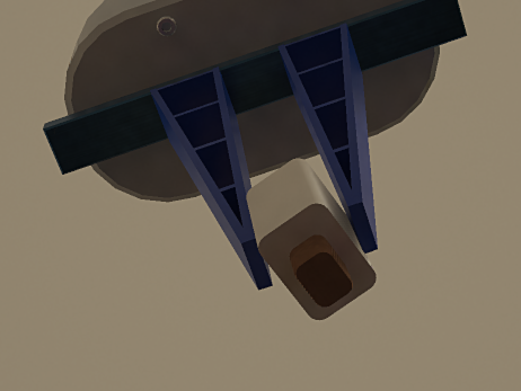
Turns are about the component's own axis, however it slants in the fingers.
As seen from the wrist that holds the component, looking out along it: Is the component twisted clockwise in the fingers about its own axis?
Yes

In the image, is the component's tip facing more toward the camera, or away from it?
Toward

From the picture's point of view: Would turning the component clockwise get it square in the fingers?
Yes
